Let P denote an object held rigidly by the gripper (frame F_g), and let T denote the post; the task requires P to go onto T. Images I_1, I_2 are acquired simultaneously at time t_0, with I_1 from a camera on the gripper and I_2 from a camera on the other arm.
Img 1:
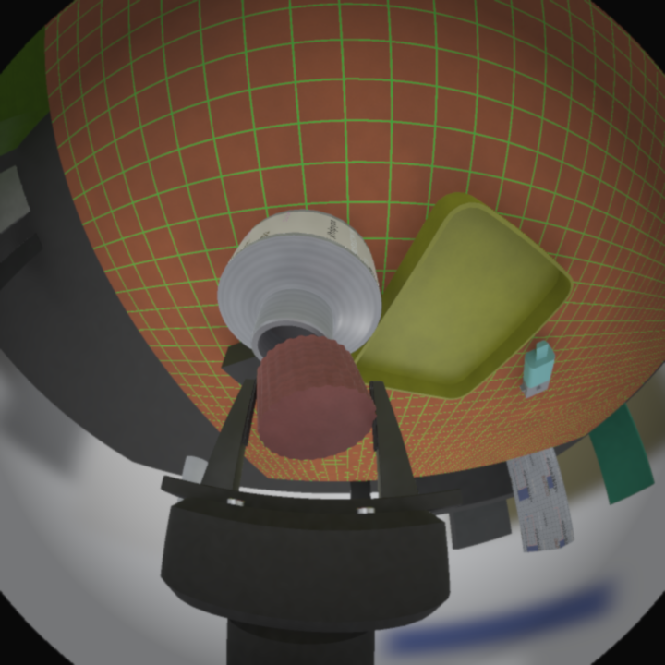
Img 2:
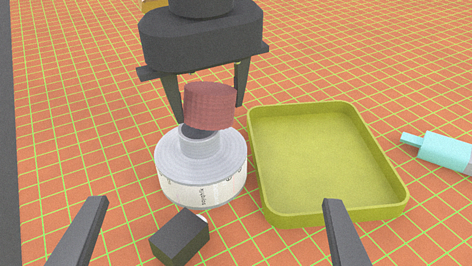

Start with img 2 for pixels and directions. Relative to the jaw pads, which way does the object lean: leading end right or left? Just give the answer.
left
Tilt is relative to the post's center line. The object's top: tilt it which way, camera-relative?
Toward the camera.
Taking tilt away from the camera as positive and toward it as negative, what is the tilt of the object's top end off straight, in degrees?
+16°
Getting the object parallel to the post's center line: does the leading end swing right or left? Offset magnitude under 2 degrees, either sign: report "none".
right
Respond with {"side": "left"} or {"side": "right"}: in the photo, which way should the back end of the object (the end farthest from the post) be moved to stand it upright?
{"side": "left"}
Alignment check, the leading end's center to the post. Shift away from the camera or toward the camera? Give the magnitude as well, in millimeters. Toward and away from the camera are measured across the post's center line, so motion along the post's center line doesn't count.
away, 3.7 mm
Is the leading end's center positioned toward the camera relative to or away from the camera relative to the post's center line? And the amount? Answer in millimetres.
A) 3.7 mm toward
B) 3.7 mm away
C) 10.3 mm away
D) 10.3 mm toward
A
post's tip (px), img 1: [291, 350]
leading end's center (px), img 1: [306, 377]
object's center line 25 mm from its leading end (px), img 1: [317, 422]
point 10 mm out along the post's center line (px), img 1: [288, 368]
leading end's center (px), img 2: [208, 120]
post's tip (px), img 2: [198, 127]
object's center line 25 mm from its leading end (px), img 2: [210, 91]
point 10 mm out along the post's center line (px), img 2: [197, 118]
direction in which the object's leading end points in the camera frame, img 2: [-0.11, 0.92, 0.38]
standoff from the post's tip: 9.6 mm
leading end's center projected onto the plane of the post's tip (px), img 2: [208, 129]
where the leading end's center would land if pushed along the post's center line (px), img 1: [308, 359]
